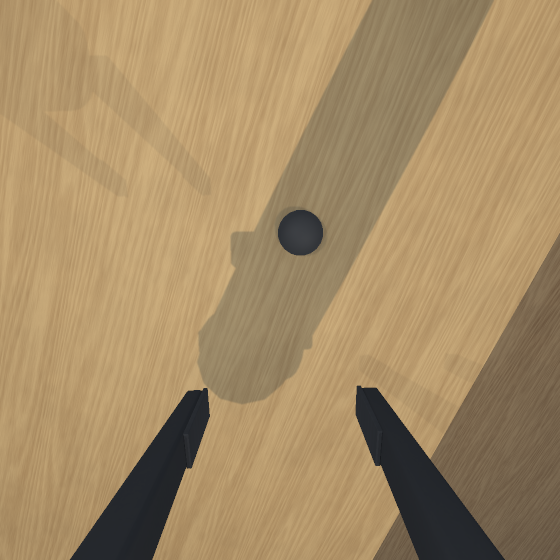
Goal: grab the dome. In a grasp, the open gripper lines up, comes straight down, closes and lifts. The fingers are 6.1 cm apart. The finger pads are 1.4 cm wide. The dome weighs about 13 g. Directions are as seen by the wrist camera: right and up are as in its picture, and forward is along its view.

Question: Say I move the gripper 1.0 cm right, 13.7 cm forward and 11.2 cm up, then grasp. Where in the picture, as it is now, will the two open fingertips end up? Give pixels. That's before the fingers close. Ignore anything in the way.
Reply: [258, 213] and [325, 212]

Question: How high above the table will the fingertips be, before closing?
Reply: 1.4 cm

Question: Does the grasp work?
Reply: No.
